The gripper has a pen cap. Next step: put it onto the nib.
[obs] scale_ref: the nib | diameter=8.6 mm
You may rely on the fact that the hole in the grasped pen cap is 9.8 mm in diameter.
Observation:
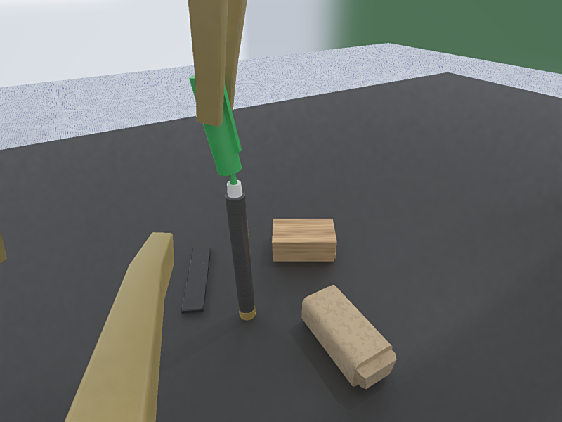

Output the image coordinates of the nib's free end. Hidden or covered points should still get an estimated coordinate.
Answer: [233, 175]

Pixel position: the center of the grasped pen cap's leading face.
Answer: [229, 170]

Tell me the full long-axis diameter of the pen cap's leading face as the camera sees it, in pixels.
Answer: 24 px

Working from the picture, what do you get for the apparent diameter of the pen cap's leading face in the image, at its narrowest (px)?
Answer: 9 px

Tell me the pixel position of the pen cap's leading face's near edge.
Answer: [230, 175]

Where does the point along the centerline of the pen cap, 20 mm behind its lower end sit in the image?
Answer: [220, 136]

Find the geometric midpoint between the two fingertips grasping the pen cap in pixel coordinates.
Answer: [215, 115]

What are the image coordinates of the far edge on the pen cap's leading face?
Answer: [229, 165]

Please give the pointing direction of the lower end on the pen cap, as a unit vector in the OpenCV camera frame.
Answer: [0.18, 0.83, 0.52]

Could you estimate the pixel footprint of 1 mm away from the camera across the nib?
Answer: 0.8

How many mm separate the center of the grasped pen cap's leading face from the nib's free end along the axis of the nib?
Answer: 3 mm

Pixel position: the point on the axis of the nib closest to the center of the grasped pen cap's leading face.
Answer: [232, 170]

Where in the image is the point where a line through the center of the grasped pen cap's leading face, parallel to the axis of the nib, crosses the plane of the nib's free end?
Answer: [230, 175]

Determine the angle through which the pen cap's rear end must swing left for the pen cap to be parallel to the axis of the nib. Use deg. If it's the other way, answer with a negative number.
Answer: -9

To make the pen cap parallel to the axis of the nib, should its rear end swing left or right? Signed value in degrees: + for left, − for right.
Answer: -9

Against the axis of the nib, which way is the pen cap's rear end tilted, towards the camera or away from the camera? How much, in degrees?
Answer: Away, 4°
